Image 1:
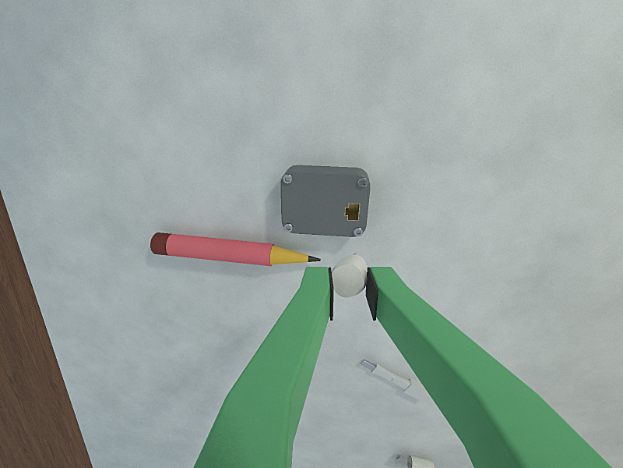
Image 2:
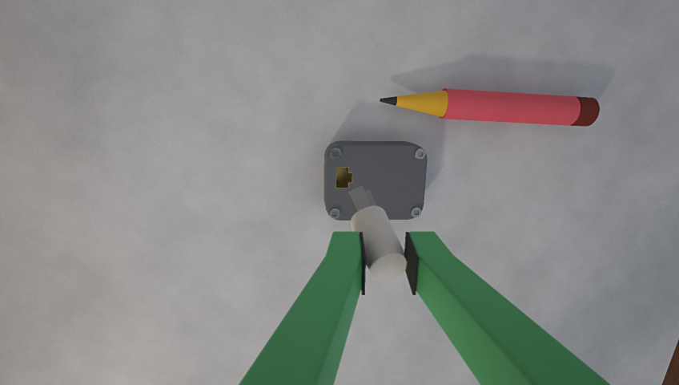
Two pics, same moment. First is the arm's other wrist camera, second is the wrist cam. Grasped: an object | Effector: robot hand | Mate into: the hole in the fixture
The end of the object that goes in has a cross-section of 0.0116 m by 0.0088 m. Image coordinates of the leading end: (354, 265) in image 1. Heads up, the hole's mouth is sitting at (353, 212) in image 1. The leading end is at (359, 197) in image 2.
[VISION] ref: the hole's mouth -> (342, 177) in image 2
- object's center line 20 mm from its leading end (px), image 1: (351, 271)
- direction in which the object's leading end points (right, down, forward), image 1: [0.21, -0.06, 0.98]
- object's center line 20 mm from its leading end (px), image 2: (372, 228)
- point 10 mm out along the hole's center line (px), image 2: (344, 181)
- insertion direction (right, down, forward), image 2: [-0.11, -0.24, 0.96]
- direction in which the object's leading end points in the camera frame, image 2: [-0.21, -0.58, 0.79]
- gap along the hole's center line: 64.4 mm
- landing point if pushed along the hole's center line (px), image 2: (342, 170)
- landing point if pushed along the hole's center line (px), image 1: (353, 217)
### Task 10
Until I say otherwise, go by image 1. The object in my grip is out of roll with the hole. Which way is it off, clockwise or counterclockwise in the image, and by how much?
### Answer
Counterclockwise, by 26.7°.
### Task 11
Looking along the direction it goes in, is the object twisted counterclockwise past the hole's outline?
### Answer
Yes.
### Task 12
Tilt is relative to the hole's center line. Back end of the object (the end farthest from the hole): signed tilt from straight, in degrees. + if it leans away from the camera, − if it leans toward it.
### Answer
-22.4°
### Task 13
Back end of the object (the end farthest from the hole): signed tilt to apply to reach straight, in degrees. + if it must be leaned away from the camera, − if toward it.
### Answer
22.4°
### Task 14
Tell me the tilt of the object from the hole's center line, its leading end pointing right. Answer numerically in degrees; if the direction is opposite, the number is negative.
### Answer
4.4
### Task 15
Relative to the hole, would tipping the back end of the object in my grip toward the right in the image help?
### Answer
Yes
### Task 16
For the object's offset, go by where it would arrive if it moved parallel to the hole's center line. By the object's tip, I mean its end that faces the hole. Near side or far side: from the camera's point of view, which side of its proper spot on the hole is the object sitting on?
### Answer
Far side
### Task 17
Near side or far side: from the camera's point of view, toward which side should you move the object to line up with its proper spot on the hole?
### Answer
Near side
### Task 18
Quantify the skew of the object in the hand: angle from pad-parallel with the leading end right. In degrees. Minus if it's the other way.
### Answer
12.0
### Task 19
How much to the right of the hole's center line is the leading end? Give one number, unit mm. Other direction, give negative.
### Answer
-0.4
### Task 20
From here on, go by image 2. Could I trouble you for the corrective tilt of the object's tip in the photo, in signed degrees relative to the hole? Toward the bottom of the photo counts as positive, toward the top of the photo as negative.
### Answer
+21.8°
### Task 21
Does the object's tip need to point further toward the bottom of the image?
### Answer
Yes
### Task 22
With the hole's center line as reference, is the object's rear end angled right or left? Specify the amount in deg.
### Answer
6.4° right
